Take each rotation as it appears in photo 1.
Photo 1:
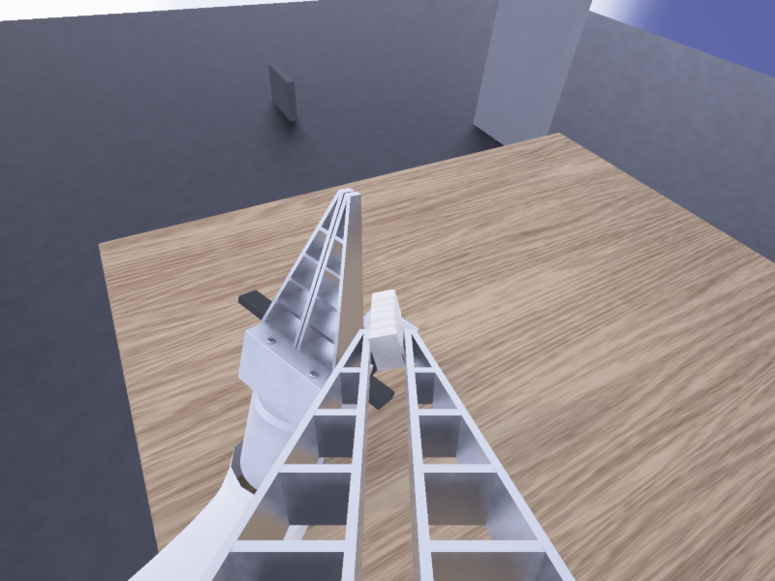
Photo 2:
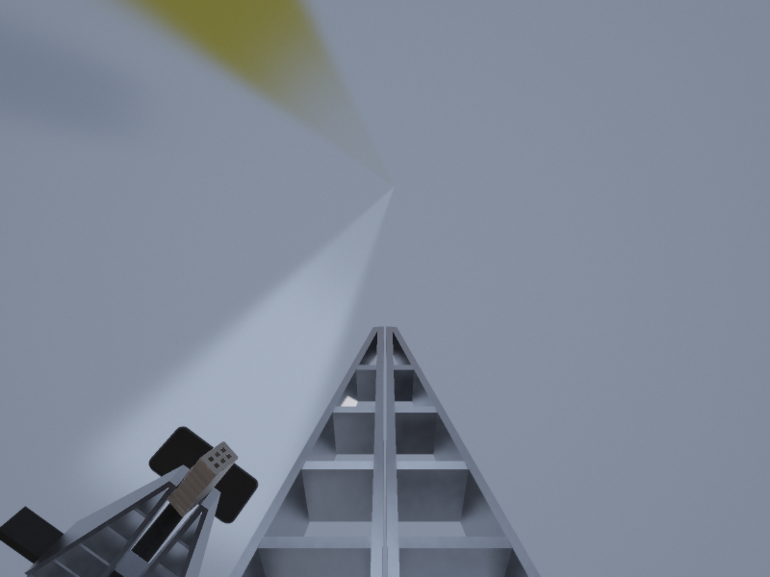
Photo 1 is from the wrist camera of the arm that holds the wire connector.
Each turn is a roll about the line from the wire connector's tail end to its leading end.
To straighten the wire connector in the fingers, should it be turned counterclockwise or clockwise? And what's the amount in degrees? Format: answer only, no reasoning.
clockwise, 13°

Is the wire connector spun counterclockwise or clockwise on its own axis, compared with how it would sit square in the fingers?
counterclockwise
